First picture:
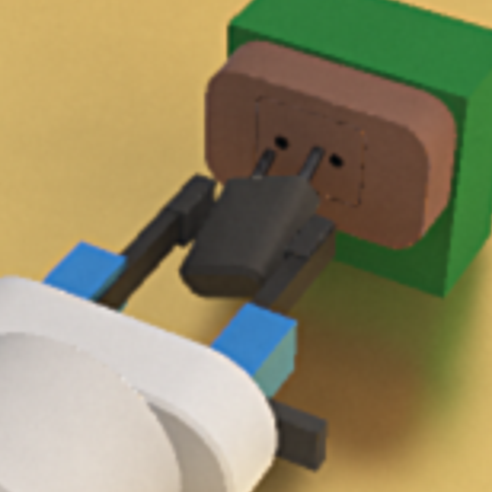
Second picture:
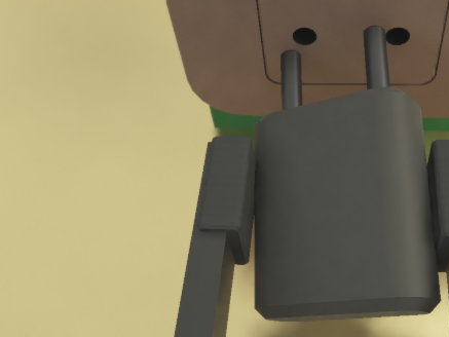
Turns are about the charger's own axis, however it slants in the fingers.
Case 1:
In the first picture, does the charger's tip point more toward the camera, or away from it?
Away
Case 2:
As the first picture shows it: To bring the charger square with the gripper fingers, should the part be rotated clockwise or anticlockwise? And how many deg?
Clockwise, 26°
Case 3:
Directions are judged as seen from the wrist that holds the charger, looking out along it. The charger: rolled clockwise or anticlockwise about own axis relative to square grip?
Anticlockwise
